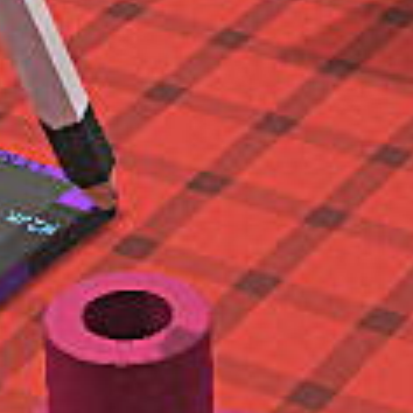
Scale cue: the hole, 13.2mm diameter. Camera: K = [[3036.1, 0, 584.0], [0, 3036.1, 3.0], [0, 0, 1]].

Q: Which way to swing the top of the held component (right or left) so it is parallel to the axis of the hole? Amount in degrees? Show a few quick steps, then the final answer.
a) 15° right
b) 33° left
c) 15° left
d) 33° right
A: Bottom at (112, 215)
30 mm back along its center line: (49, 79)
If it were straight, that would be at (105, 28)
The difference has a component of 57.0 px left
At about 7.5 px/mm, that's 57.0 / 7.5 = 7.6 mm
Its top leans asin(7.6 / 30) = 15° that way, so its bottom points right
Final answer: a
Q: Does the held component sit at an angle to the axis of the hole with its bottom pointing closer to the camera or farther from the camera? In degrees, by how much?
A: Farther, 19°
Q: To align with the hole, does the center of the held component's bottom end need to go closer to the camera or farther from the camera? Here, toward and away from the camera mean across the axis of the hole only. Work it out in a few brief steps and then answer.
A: Bottom at (112, 215), hole at (127, 314)
Gap along the axis ≈ 17.9 mm
Pushed straight in, it lands at (116, 321)
Its miss has a component of 6.0 px closer to the camera
Scale that way ≈ 3.87 px/mm
Offset = 6.0 / 3.87 = 1.6 mm
Final answer: Farther
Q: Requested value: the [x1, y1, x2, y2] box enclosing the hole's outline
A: [81, 289, 173, 340]
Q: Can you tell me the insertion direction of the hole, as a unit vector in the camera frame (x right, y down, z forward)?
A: [-0.04, 0.88, 0.47]
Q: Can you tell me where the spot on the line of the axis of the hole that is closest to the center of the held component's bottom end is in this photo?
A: (124, 209)
